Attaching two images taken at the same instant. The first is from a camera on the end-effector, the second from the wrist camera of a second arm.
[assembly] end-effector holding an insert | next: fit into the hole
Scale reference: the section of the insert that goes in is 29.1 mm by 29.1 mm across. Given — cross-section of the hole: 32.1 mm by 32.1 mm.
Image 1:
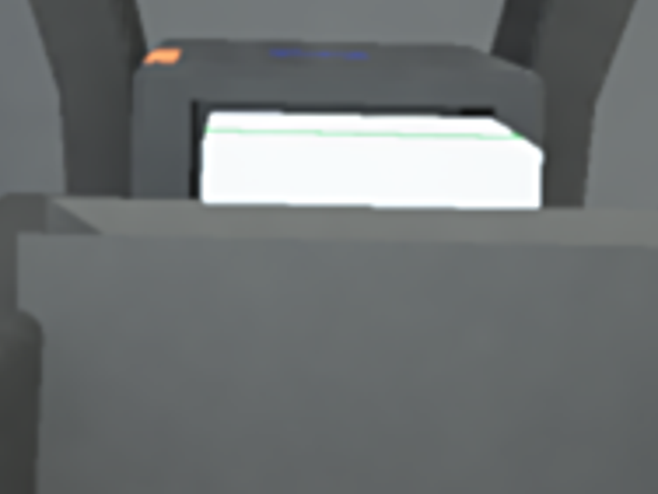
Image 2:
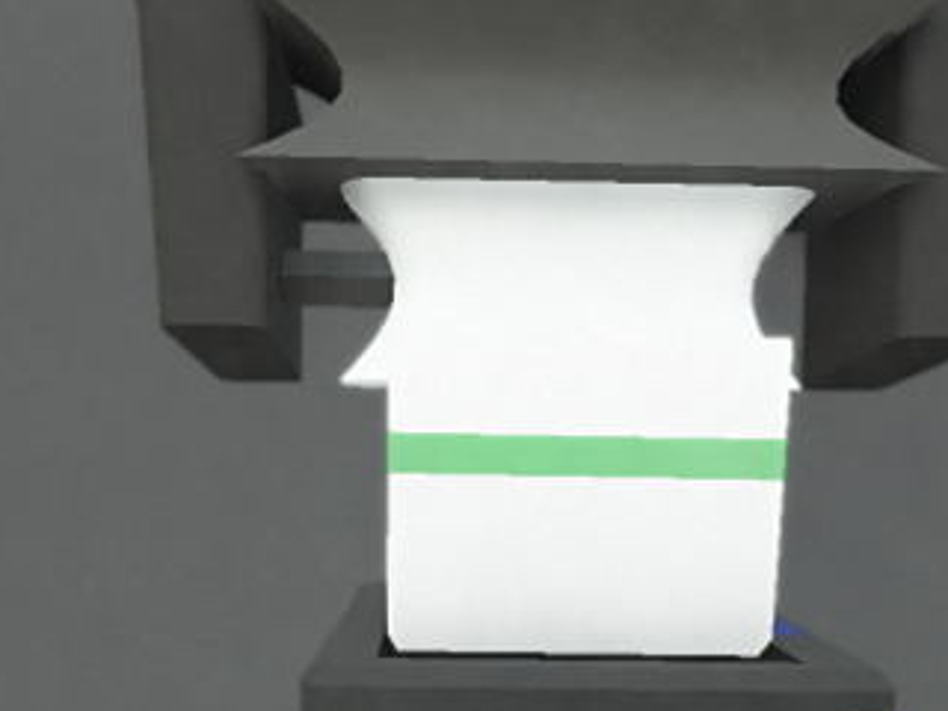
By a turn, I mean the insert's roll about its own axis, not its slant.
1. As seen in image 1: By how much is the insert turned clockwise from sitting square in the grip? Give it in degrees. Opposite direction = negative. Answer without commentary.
0
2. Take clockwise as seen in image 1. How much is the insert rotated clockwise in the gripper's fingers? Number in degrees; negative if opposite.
0
